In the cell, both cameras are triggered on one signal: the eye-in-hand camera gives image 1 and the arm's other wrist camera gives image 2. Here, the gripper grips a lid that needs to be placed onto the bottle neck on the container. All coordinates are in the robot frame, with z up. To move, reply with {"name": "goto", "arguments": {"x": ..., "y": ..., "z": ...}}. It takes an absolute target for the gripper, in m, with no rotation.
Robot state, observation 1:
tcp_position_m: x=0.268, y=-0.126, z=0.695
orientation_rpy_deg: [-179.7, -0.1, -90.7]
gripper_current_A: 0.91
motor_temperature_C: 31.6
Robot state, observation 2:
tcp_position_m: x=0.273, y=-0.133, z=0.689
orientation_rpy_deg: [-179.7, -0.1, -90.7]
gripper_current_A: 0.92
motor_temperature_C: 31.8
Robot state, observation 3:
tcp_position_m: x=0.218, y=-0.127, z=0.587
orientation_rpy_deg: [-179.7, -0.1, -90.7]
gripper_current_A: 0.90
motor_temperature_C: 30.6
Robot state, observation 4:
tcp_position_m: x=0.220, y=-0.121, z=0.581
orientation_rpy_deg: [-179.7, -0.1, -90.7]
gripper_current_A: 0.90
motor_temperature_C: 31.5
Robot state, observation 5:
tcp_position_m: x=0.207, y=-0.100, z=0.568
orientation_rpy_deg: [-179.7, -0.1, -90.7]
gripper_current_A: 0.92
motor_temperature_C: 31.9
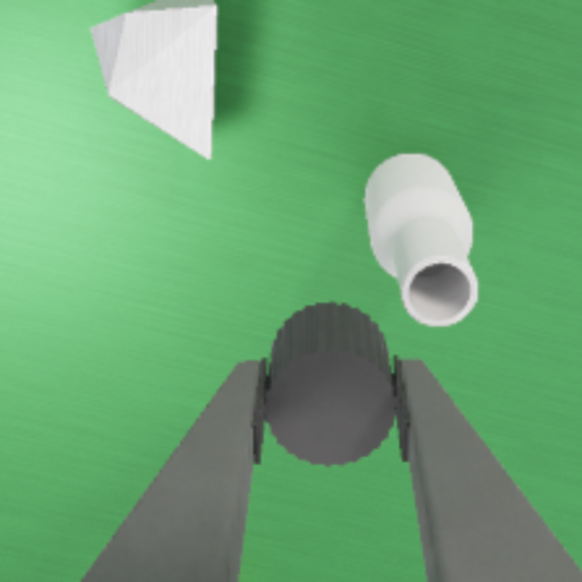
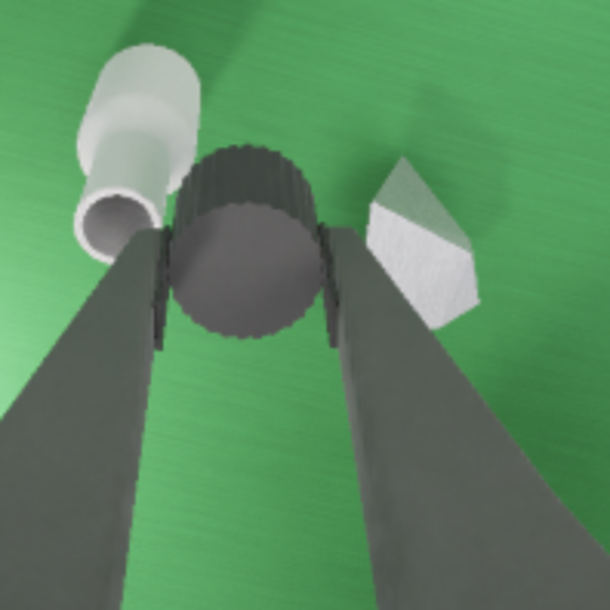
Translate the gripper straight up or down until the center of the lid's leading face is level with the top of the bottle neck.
{"name": "goto", "arguments": {"x": 0.207, "y": -0.100, "z": 0.560}}
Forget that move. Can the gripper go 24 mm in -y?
{"name": "goto", "arguments": {"x": 0.207, "y": -0.124, "z": 0.568}}
